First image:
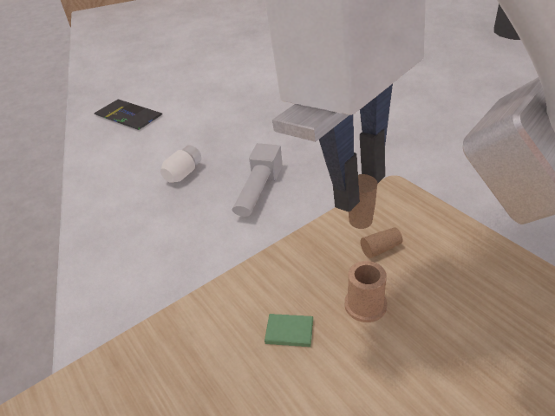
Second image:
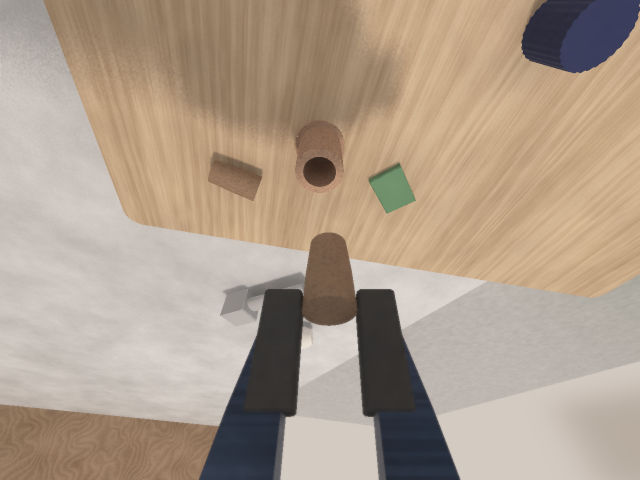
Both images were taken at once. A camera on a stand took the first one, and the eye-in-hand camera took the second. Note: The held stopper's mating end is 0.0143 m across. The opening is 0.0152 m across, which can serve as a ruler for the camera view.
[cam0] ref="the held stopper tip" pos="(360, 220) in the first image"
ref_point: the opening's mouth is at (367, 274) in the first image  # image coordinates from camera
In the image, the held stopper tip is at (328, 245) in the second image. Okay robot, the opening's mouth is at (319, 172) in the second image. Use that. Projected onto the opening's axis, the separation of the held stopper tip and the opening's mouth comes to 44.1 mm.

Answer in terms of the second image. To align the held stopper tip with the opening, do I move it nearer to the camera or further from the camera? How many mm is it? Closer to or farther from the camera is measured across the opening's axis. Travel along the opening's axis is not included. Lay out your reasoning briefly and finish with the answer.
The second image: tip at (328, 245), opening at (319, 172)
The first image: tip at (360, 220), opening at (367, 274)
Let g be the gap along the axis, d the offset away from the second image's camera, and s the offset to the right in the second image
s ≈ 3.5 mm
In the second image it looks 24.2 mm out along the axis: 0.48 g + 0.88 d - 0.03 s = 24.2
In the first image it looks -5.1 mm across the axis (right is positive): -0.87 d - 0.49 s = -5.1
Solving: g = 43.5 mm, d = 3.9 mm
So: 3.9 mm nearer
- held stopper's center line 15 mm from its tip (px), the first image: (361, 199)
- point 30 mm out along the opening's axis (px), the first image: (369, 238)
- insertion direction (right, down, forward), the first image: [0.08, 0.75, 0.65]
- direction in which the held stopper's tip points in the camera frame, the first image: [0.08, 0.75, 0.65]
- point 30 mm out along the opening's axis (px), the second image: (318, 211)
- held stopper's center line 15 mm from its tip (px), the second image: (329, 280)
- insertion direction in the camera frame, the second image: [-0.02, -0.69, 0.72]
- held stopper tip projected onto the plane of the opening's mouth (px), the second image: (327, 179)
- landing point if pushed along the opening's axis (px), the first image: (358, 275)

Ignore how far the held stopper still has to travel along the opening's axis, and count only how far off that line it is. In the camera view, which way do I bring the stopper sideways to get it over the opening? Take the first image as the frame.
To the right

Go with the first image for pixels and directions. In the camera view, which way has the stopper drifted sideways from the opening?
To the left
